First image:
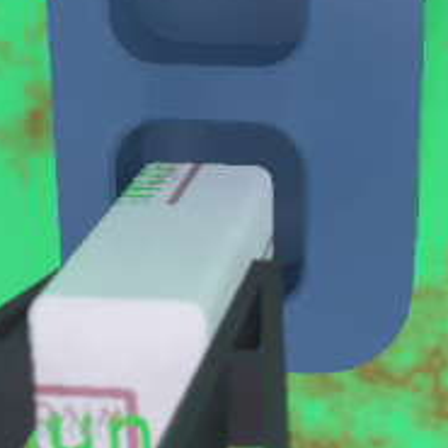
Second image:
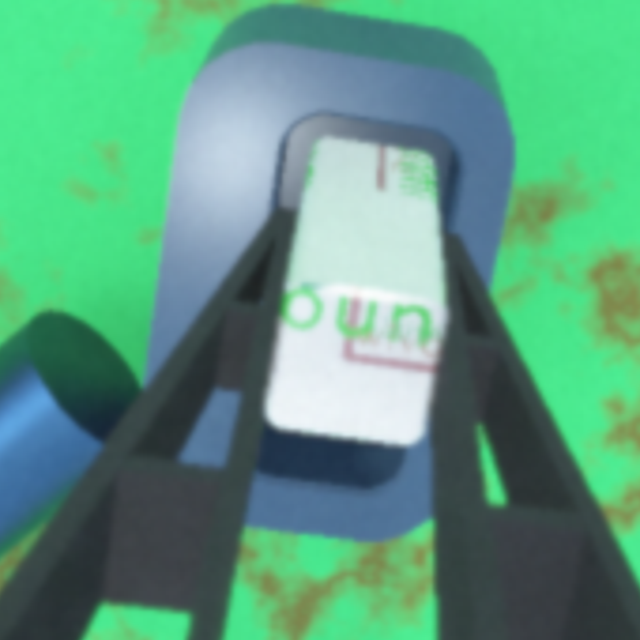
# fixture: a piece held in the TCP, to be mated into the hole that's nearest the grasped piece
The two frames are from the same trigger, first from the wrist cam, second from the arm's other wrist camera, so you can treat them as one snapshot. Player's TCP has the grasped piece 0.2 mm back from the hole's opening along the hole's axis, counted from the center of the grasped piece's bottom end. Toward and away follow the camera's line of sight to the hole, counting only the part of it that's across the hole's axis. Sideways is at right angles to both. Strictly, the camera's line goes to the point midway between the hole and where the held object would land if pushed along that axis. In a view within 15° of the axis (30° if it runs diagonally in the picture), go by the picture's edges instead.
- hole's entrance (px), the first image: (208, 217)
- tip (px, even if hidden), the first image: (207, 226)
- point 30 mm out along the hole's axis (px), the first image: (149, 320)
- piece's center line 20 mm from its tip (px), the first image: (171, 290)
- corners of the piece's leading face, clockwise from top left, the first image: (145, 164), (268, 169), (268, 285), (149, 281)
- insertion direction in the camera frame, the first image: [0.05, -0.31, 0.95]
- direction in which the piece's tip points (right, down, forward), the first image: [0.05, -0.31, 0.95]
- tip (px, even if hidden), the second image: (365, 200)
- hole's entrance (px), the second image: (364, 207)
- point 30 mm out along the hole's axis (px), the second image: (357, 318)
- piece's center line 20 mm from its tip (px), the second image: (361, 269)
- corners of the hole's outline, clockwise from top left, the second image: (289, 111), (465, 138), (435, 299), (264, 275)
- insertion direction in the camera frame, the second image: [-0.05, -0.25, 0.97]
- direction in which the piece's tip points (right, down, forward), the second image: [-0.05, -0.25, 0.97]
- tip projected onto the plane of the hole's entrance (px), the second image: (365, 200)
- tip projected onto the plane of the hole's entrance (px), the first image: (208, 225)

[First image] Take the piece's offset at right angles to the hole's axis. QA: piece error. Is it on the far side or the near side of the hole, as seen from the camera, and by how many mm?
Far side, 0.8 mm

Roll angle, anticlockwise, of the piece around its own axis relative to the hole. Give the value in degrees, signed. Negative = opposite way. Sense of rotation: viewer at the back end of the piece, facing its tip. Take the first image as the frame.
0

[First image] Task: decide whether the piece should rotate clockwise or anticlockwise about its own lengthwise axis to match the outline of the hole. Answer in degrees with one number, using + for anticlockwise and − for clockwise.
0

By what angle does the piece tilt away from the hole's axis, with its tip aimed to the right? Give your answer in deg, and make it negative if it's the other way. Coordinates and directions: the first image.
0
